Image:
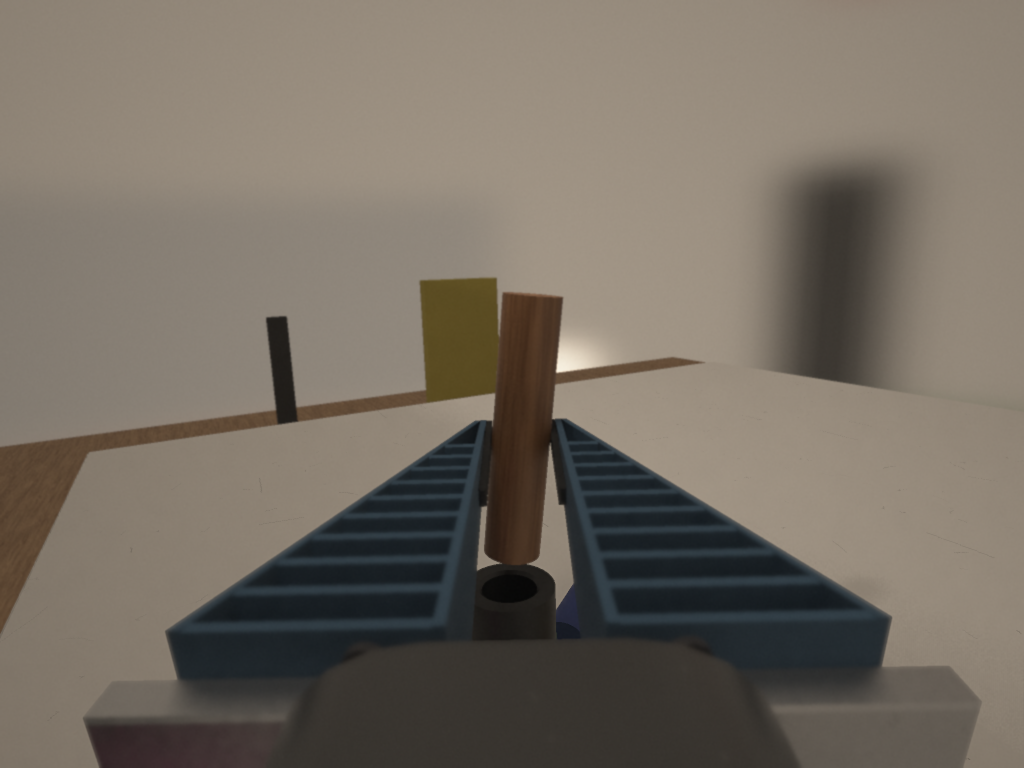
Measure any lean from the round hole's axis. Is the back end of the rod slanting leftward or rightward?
It slants rightward.
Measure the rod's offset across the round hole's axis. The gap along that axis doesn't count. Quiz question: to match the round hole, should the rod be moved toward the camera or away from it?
Away from it
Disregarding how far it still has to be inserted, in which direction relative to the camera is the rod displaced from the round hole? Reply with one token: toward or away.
toward
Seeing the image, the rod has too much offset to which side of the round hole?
The right
